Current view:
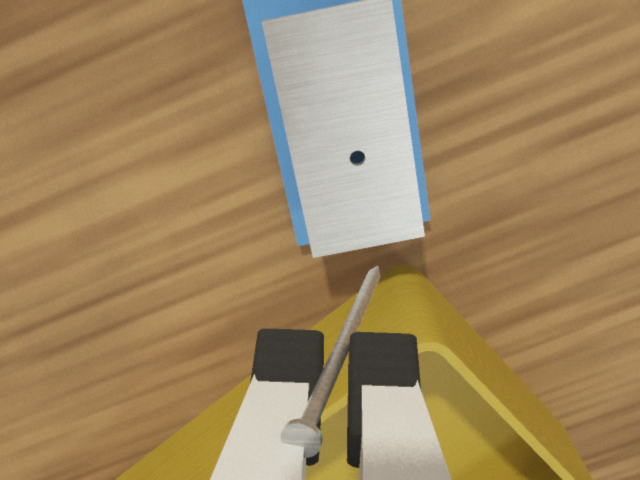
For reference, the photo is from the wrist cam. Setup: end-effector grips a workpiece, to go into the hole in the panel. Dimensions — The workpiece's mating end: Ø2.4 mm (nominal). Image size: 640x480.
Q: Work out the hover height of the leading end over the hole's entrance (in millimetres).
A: 43.0

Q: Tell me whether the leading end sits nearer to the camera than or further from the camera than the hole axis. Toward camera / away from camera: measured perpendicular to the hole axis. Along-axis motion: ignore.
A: further

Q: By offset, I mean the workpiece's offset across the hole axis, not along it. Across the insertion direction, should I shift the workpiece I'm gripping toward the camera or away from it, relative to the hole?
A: I should shift it toward the camera.

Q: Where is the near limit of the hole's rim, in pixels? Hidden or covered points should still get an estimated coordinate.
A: (355, 150)

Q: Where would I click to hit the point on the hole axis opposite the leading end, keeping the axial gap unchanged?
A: (380, 232)

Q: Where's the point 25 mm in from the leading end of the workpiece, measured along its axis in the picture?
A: (348, 332)

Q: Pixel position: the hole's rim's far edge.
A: (359, 165)

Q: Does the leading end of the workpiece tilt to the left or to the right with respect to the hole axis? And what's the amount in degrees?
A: 17° right

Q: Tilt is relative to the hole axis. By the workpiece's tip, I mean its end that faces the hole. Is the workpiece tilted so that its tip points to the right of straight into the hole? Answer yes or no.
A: yes

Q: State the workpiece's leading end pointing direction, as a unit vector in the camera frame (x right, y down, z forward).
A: [0.26, -0.39, 0.88]

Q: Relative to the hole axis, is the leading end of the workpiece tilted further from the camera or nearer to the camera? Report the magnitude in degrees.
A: 7° further

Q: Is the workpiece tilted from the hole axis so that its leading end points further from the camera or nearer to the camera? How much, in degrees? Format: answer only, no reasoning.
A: 7° further

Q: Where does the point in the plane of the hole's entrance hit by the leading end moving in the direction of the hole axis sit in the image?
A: (355, 186)

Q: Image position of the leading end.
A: (377, 266)

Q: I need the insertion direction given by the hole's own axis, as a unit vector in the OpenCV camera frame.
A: [-0.05, -0.43, 0.90]

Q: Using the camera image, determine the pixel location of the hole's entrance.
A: (357, 158)
